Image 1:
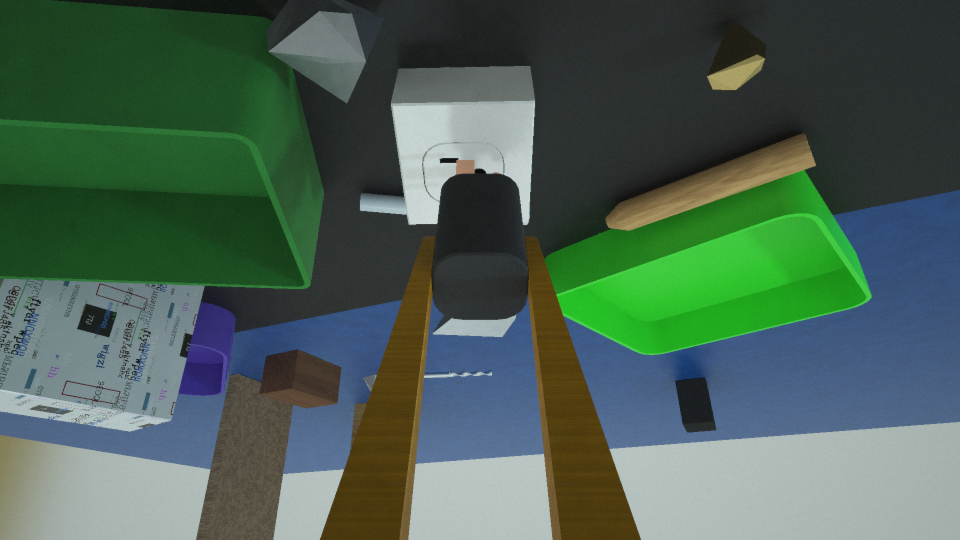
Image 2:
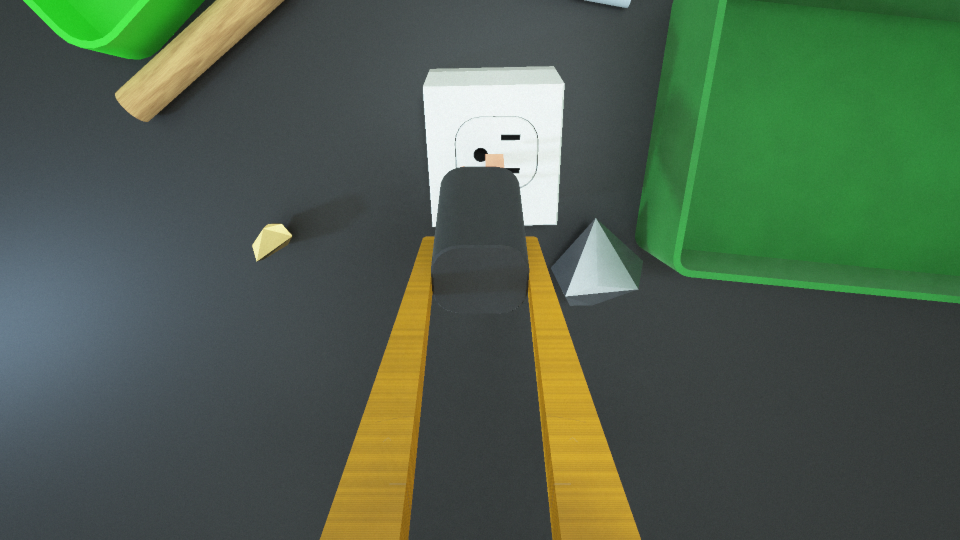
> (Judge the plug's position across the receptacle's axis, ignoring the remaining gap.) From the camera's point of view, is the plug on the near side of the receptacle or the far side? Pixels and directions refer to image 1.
The near side.
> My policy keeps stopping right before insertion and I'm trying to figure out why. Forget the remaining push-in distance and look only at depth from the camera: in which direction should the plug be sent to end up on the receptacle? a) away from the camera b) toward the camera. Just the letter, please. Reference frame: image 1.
a
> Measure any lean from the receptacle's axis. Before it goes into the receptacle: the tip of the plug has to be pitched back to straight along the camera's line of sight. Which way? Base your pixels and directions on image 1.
Toward the lens
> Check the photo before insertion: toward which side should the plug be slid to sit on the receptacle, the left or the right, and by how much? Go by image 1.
The left, 6.1 mm
